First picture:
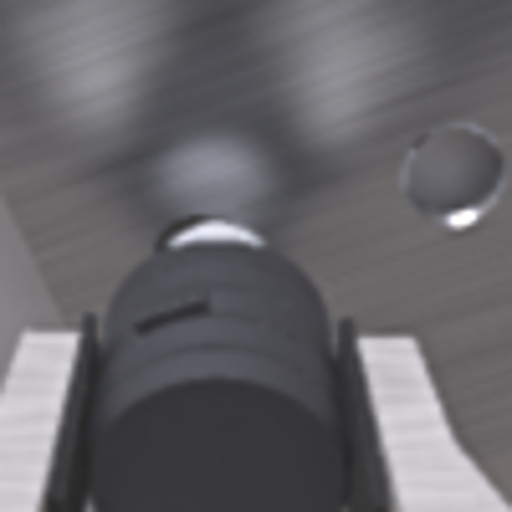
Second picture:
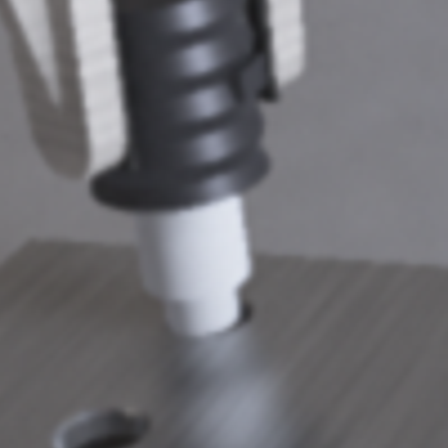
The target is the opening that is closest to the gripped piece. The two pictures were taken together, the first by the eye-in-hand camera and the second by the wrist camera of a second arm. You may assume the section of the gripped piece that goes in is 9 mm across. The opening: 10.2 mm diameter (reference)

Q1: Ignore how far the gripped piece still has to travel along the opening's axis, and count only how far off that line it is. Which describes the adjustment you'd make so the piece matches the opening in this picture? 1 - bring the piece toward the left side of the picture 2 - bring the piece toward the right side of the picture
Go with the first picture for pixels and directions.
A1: 1

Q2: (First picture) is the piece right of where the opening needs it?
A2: yes
